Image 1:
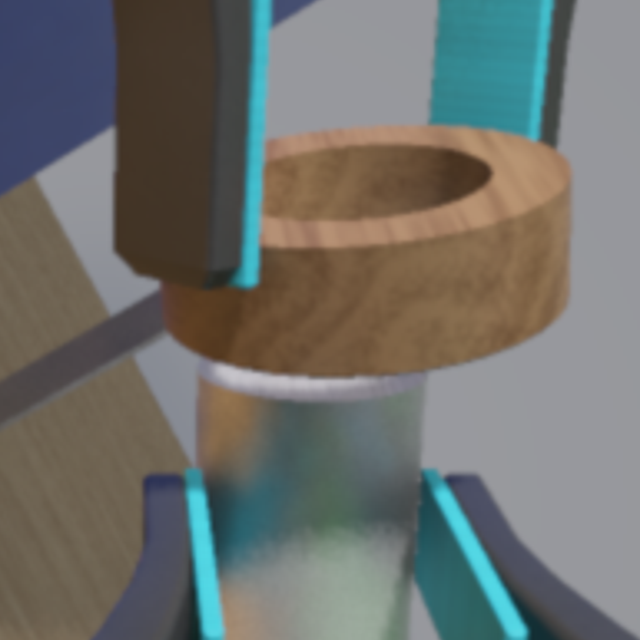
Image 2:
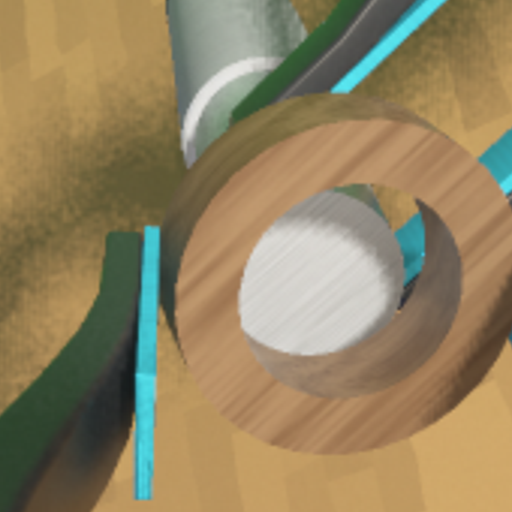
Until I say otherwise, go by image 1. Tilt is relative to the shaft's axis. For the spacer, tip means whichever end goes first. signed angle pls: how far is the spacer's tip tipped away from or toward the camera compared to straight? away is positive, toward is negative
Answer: +7°
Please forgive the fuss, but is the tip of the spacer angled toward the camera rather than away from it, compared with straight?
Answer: No
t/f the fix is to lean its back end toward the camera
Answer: false
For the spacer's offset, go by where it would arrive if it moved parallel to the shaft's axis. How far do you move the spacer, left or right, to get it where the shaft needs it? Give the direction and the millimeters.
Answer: 4 mm left
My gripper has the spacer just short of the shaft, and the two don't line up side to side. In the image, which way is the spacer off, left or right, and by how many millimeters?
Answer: Right, 4 mm
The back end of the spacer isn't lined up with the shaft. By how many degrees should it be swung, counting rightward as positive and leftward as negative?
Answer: +5°
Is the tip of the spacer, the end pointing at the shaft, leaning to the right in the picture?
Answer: Yes
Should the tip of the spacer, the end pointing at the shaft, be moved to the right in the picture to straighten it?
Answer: No
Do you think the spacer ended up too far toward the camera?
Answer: Yes
